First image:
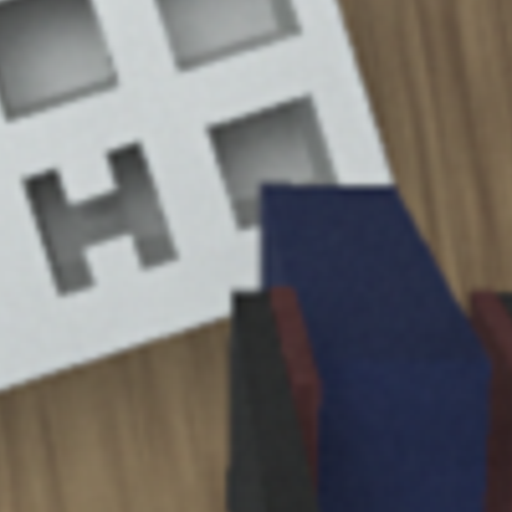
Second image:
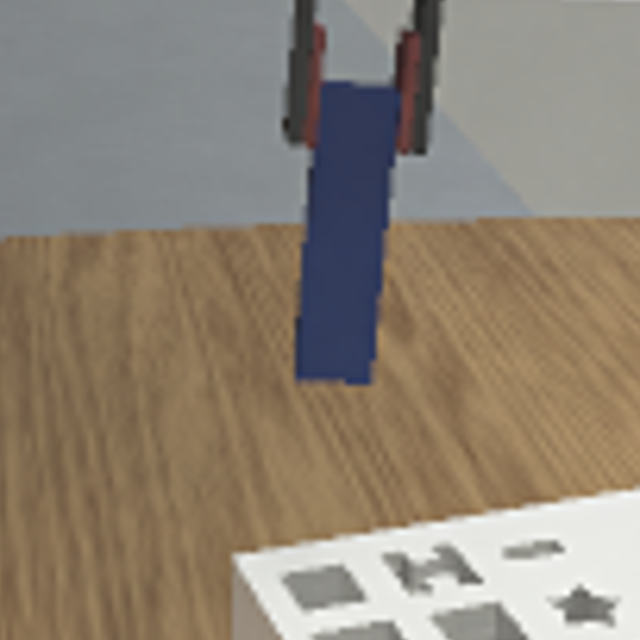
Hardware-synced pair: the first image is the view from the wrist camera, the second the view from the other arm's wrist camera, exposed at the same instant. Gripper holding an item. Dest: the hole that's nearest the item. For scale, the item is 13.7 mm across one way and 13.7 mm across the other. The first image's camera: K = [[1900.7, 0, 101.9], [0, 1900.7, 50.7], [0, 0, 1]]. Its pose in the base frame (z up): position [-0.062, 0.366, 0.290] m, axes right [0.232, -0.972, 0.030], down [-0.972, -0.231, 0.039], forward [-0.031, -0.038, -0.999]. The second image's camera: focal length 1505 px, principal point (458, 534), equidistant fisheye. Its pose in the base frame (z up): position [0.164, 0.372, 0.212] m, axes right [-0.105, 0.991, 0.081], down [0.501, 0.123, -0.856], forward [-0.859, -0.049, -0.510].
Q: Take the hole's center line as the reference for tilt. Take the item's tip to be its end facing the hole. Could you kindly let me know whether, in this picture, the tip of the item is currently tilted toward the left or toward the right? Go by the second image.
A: The tip is tilted toward the left.
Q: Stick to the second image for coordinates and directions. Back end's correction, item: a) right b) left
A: b
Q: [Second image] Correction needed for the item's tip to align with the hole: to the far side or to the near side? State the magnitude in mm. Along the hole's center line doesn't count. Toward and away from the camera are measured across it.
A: near side, 4 mm
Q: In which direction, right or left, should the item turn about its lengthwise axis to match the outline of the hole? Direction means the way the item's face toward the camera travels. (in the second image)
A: right
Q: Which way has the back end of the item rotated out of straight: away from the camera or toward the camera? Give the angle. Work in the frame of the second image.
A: Away from the camera, 8°
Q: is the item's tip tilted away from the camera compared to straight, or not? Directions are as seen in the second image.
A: no
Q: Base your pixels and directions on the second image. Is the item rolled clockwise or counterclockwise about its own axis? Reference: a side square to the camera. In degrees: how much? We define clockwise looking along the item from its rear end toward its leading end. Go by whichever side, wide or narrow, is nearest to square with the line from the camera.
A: Can't tell exactly from this view: probably between 1° clockwise and 38° counterclockwise. I'd look again from closer, or from another side.
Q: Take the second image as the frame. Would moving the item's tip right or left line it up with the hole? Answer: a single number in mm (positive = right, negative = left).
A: 0
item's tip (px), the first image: (325, 248)
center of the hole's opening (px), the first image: (274, 162)
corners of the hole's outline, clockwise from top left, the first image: (204, 126), (311, 92), (344, 198), (238, 232)
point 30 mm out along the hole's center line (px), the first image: (307, 189)
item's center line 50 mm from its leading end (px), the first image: (390, 433)
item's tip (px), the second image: (331, 372)
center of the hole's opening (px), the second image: (323, 587)
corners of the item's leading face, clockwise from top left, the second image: (293, 359), (366, 363), (372, 385), (295, 380)
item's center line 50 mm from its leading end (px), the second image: (356, 101)
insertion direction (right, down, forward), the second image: [-0.08, 0.86, 0.51]
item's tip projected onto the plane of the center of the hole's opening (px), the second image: (322, 575)
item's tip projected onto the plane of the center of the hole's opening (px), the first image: (273, 198)
